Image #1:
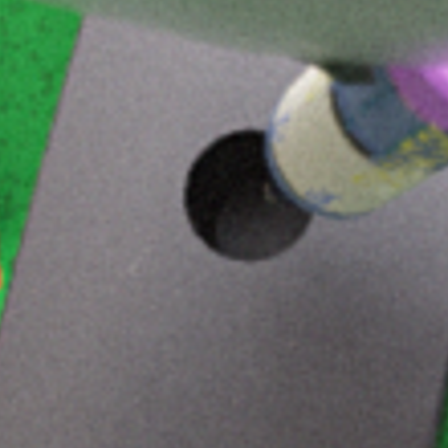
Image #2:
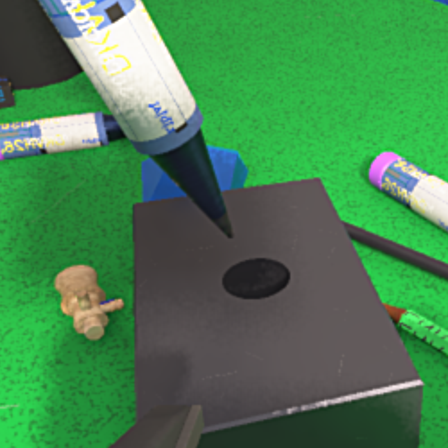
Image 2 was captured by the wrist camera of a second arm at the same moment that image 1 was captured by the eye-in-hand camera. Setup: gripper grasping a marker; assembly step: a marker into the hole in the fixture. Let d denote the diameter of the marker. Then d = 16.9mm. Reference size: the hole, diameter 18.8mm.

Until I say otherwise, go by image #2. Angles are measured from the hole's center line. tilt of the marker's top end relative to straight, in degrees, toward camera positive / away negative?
+6°
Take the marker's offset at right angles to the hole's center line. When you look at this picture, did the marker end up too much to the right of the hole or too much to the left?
left
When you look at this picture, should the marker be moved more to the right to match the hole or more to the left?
right
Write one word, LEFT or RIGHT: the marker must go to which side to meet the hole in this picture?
RIGHT
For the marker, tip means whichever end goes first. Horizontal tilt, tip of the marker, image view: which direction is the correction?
Left
